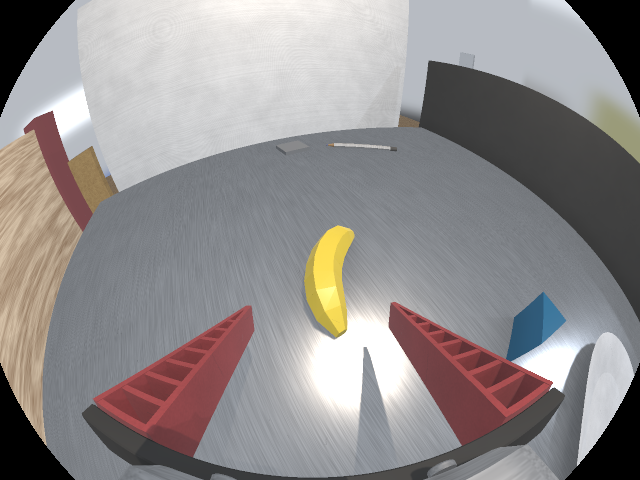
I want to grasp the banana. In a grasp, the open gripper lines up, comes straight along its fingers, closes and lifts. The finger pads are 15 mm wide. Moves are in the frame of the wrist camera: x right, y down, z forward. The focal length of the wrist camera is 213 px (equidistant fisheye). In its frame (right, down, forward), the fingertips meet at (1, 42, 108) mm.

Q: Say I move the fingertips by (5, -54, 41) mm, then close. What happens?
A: The fingers miss it, and close on air.

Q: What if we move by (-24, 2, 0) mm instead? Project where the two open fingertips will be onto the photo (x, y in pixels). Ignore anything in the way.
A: (214, 317) and (346, 320)

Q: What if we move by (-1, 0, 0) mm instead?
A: (251, 318) and (388, 315)
